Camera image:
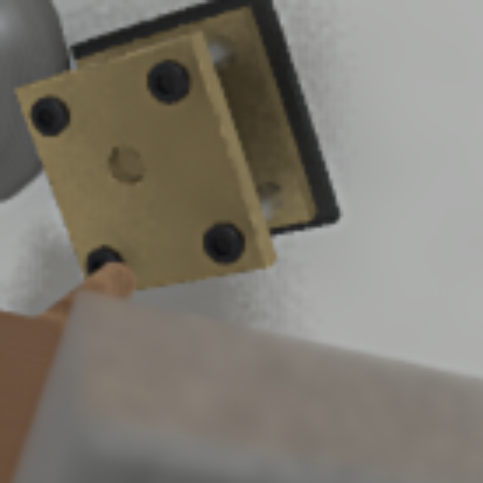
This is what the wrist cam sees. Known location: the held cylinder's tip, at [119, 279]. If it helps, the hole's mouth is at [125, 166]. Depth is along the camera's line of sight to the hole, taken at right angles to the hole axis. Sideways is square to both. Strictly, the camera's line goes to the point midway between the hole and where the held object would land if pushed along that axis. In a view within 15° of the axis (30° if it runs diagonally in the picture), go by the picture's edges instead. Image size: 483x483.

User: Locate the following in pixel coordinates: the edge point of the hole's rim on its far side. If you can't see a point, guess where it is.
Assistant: [112, 176]

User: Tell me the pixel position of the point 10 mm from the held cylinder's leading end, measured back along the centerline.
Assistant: [85, 306]

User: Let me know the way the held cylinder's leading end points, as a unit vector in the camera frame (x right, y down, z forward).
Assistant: [0.50, -0.35, 0.79]

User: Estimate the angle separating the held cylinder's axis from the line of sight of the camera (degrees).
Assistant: 37°

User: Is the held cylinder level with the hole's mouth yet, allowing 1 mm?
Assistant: No

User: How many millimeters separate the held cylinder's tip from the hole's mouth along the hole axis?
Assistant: 17.1 mm

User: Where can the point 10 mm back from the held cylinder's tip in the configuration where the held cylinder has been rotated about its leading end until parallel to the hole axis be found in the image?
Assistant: [86, 308]

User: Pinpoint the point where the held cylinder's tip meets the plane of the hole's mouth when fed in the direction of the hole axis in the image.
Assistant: [169, 235]

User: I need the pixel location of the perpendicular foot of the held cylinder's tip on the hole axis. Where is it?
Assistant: [71, 203]

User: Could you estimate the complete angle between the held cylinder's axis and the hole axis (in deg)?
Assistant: 2°
